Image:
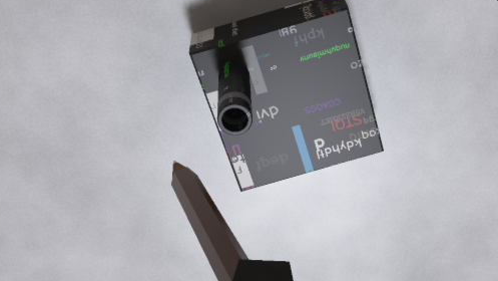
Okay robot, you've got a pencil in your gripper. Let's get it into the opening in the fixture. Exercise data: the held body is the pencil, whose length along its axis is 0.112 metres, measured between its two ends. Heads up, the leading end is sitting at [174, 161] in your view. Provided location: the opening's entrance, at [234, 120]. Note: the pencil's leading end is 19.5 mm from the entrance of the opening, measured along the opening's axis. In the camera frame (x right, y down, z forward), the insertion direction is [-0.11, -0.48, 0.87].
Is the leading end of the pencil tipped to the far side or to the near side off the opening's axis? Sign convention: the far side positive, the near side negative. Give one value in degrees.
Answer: +11.7

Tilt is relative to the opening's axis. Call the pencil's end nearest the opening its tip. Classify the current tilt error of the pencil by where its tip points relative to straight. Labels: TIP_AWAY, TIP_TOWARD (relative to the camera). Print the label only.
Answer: TIP_AWAY

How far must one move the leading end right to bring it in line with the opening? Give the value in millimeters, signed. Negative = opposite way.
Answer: +17.8

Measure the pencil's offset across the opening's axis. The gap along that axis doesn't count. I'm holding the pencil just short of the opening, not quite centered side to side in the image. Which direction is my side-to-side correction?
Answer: Rightward.

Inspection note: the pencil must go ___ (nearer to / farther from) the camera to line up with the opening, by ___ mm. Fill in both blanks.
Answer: Nearer to, 6.3 mm

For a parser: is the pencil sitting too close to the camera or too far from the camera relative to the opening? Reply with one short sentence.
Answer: It is too far from the camera.

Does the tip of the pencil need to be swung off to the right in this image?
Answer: Yes.

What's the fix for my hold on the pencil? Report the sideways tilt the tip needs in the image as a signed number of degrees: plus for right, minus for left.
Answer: 12.1°
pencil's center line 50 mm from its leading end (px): [207, 221]
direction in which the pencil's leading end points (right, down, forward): [-0.34, -0.30, 0.89]
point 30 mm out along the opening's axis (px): [235, 163]
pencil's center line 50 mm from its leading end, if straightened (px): [160, 258]
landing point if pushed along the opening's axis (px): [178, 133]
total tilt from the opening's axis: 16.8 deg
